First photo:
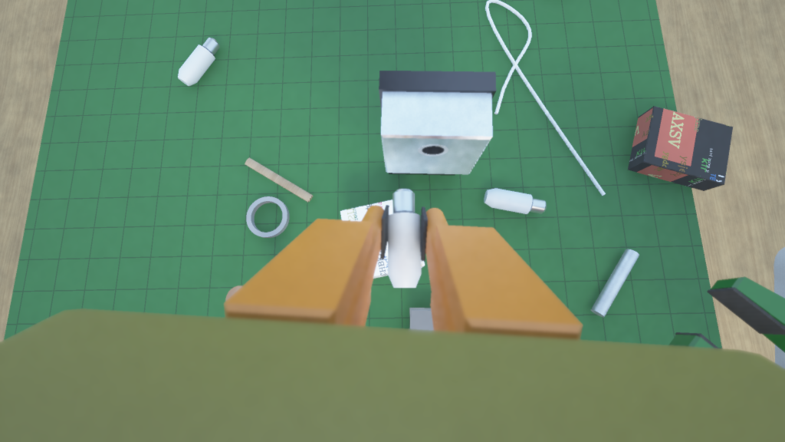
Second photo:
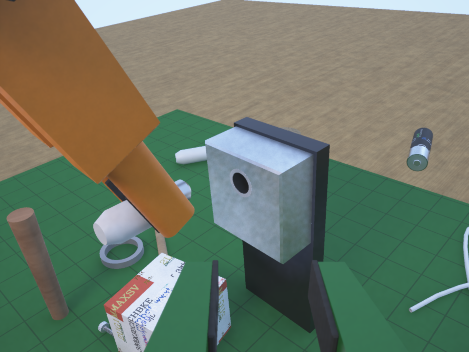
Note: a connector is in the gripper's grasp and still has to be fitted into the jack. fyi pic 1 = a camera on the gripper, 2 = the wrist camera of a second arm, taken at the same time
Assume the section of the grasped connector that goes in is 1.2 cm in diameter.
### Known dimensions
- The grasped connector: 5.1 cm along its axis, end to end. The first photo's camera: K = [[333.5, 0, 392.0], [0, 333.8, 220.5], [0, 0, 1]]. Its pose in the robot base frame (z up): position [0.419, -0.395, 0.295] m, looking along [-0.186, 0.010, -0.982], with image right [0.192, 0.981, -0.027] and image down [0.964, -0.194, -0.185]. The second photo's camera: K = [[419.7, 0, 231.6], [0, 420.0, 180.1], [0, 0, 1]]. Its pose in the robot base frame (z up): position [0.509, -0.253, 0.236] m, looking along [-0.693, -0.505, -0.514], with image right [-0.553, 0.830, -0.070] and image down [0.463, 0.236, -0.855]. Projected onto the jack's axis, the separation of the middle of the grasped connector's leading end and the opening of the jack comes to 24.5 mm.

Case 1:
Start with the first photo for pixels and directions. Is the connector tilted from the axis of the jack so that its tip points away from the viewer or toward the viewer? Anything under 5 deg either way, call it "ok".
ok

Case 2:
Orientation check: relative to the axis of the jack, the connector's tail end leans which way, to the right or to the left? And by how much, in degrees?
2 deg right

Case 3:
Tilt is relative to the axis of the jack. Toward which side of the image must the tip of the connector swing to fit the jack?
Right

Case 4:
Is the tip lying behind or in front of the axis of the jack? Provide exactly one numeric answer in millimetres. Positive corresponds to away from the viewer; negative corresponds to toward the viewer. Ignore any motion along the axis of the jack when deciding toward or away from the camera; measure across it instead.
-3

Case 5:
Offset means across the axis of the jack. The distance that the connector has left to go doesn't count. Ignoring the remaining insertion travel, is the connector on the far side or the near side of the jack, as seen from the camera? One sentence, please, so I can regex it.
It is on the near side.

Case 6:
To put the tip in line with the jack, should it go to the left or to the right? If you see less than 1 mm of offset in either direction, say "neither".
right

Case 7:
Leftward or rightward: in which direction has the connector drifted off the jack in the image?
Leftward
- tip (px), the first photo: (403, 191)
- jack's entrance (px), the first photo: (433, 150)
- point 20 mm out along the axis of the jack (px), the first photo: (432, 184)
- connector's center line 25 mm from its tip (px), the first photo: (404, 236)
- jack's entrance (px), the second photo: (240, 183)
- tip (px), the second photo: (186, 188)
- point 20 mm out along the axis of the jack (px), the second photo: (212, 198)
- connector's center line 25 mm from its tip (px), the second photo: (147, 209)
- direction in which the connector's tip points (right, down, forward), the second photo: [0.70, -0.39, 0.60]
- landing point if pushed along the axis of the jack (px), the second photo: (220, 170)
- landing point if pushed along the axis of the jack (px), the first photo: (404, 148)

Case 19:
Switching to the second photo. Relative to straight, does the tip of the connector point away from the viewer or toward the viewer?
away

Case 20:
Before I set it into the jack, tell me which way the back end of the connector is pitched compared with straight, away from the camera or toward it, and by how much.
Toward the camera by 2°
